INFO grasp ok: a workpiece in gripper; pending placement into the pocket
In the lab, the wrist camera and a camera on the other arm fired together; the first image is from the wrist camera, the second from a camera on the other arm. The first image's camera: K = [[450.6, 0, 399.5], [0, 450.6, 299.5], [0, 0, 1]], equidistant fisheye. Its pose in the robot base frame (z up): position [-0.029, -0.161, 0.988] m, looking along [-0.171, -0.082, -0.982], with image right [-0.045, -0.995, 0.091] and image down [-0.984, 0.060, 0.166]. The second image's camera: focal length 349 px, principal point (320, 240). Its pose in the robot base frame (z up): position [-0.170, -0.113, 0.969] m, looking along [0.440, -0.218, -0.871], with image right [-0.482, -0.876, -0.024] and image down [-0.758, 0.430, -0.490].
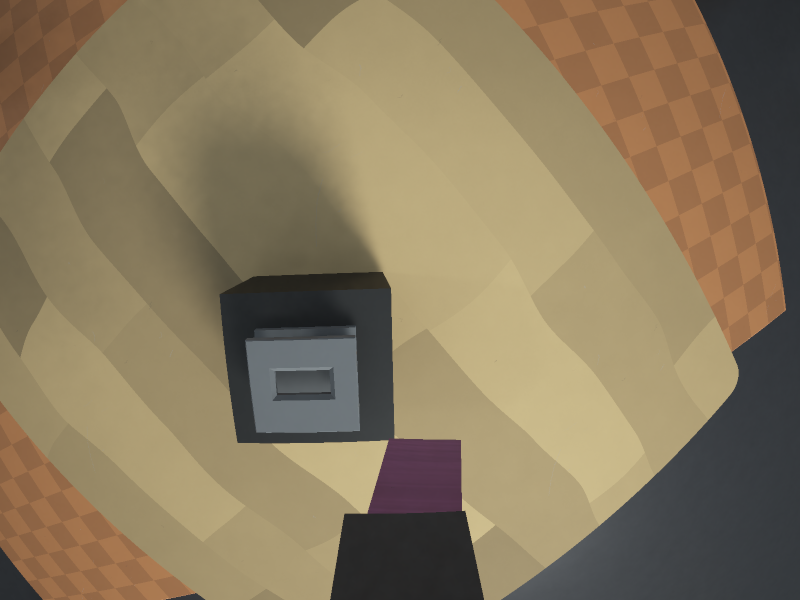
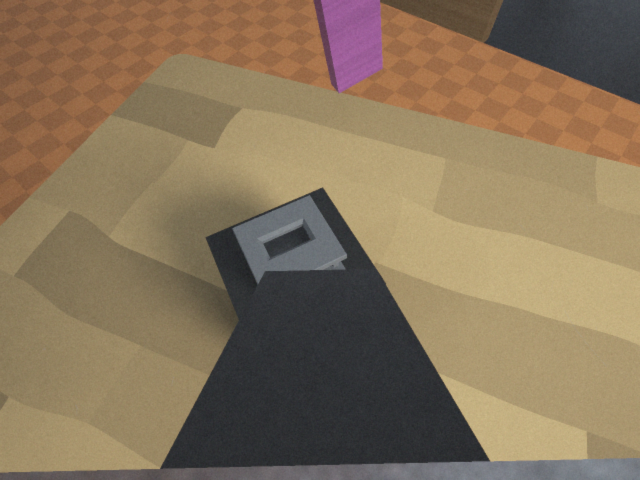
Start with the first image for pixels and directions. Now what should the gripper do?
Tilt the workpiece's tail end 11.5° right and 2.3° towards the camera, pivoting on its tip. Move the workpiece 37.0 mm left and 10.6 mm away from the camera. Then slide it straight in.
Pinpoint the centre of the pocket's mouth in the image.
(302, 384)
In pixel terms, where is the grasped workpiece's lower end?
(425, 447)
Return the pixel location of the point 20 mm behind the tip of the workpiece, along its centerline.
(418, 495)
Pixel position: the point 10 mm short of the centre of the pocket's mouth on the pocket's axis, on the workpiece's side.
(299, 393)
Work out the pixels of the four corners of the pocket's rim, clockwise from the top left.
(273, 372), (329, 371), (330, 395), (276, 396)
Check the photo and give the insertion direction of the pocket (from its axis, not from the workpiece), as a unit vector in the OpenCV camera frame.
[-0.09, -0.17, 0.98]
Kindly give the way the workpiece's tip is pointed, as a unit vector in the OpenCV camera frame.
[0.11, -0.19, 0.98]
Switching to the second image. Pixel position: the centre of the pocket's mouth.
(286, 238)
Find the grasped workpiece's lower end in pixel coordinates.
(356, 77)
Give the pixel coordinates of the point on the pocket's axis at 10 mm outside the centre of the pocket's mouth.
(283, 227)
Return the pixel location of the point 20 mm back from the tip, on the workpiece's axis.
(350, 22)
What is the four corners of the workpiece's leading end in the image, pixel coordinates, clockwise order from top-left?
(333, 85), (373, 62), (380, 69), (339, 93)
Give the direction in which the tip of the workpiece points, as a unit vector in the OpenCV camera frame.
[0.19, 0.38, 0.90]
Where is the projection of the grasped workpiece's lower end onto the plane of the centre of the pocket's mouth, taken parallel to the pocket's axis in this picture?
(347, 197)
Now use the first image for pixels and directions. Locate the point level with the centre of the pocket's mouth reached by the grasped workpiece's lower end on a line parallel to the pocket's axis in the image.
(399, 363)
